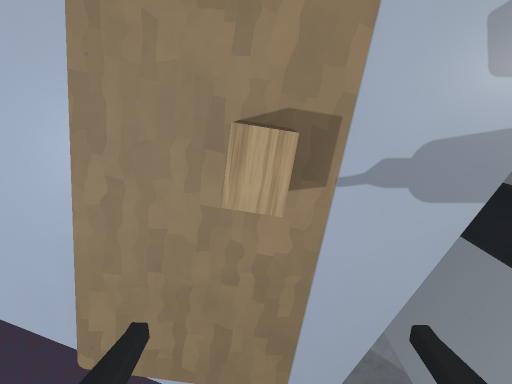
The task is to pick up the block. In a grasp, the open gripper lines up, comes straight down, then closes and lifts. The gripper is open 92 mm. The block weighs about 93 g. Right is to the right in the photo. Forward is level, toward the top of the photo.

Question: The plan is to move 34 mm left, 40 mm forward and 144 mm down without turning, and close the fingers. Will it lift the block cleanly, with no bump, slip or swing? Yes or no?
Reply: No

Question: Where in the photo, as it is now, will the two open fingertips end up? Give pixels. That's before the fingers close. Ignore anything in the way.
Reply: (171, 156) and (283, 156)

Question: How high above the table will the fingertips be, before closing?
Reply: 16 mm

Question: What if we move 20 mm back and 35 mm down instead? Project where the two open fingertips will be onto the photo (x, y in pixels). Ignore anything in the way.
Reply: (181, 309) and (366, 310)

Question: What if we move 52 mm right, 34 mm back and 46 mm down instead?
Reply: (283, 318) and (452, 319)

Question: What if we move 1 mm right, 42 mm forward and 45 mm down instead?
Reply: (178, 185) and (374, 185)

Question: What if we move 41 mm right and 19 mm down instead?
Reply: (262, 296) and (483, 298)

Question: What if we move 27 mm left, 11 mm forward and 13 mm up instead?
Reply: (40, 329) and (347, 333)

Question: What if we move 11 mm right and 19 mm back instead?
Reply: (184, 370) and (432, 374)

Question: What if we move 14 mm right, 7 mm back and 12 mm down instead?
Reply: (196, 322) and (425, 324)

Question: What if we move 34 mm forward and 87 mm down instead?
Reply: (198, 179) and (345, 179)
